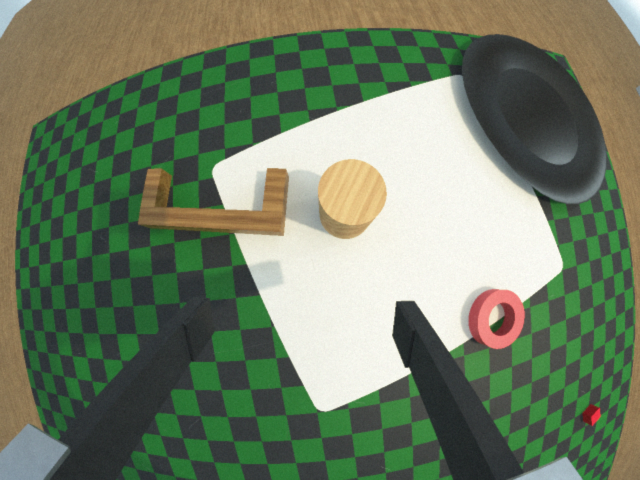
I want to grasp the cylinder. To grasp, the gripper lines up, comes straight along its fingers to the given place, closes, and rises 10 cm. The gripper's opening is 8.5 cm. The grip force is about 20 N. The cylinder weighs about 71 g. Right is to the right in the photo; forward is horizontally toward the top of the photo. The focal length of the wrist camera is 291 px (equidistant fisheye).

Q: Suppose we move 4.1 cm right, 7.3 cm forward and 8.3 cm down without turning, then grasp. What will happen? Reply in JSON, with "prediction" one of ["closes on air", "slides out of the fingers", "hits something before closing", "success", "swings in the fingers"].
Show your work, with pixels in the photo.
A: Open fingertips: (308, 206) and (416, 207)
Their height above the table: 4.2 cm
Way in: clear.
The fingers overlap it by 3.2 cm from their tips.
Width at the pads: 4.6 cm
Once gripped, the pads press on it head-on.
Weight: about 71 g
Center of mass: (348, 203)
The pads can hold that.
Answer: {"prediction": "success"}

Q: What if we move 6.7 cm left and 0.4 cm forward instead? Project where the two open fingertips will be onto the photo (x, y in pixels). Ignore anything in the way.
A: (107, 297) and (248, 311)

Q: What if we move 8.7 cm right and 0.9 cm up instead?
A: (403, 319) and (549, 306)
